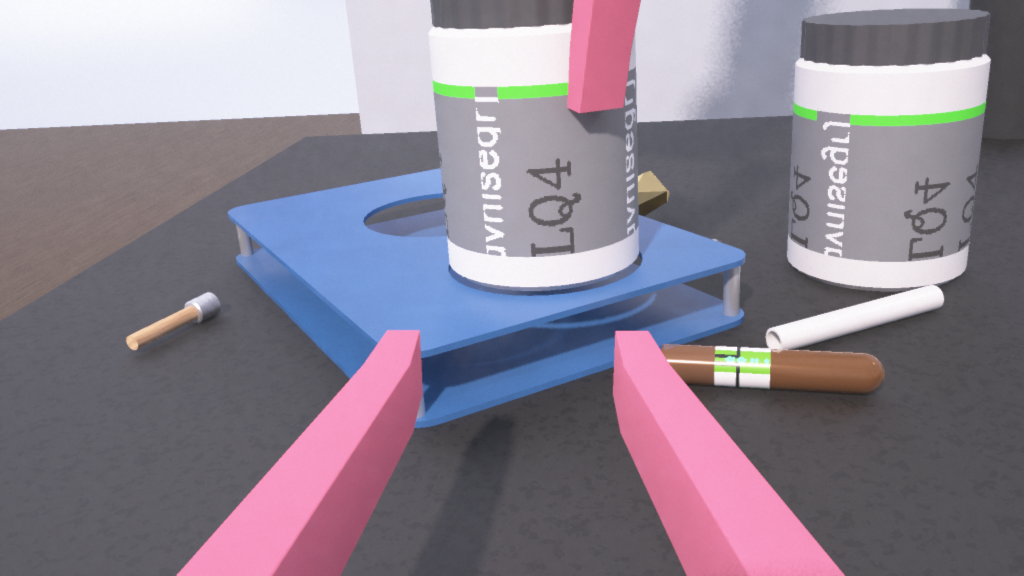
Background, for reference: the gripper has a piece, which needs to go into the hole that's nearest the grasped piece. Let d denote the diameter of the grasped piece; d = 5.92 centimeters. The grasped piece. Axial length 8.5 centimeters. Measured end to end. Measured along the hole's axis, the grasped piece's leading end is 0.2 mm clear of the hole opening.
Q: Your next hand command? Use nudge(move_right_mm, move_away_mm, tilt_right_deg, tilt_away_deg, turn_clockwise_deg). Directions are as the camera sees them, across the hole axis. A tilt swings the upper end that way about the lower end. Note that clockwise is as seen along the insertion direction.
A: nudge(0.3, -0.5, 0, 0, 0)
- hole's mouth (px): x=544, y=260
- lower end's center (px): x=543, y=259
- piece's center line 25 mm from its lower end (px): x=539, y=181
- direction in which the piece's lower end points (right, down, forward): [0.06, 0.93, 0.35]
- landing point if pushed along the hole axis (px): x=543, y=260
